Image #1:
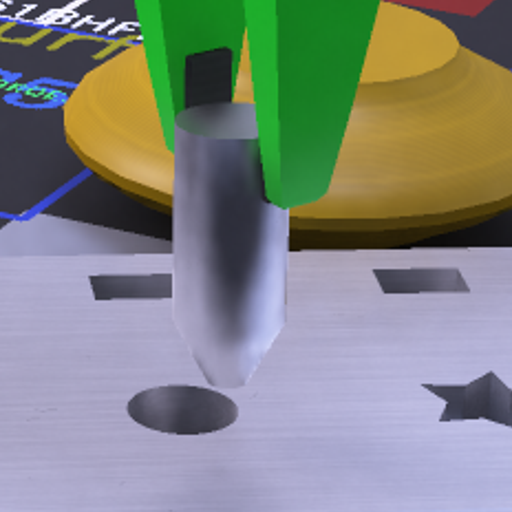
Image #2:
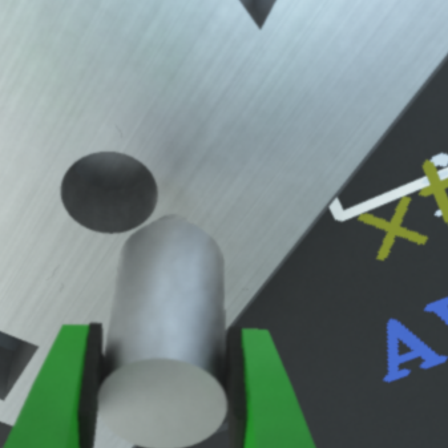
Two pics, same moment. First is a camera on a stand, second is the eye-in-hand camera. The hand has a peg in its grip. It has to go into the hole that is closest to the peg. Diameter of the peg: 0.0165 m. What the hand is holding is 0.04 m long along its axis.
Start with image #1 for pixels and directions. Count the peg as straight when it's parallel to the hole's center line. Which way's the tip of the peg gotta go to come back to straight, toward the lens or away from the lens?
Away
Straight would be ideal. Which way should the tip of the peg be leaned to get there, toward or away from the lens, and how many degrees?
Away from the lens, 2°
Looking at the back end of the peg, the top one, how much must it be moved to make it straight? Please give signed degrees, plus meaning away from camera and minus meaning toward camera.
-2°
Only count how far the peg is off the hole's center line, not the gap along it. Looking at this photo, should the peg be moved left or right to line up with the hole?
It should be moved left.
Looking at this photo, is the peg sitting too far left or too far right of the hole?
It's sitting too far right.
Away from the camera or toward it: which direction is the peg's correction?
Away from the camera.
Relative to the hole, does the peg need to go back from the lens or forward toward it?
Back from the lens, 9.1 mm.
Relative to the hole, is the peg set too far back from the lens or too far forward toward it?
Too far forward toward the lens, 9.1 mm.
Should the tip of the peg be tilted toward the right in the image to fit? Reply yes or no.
no
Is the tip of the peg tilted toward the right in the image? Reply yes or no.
yes
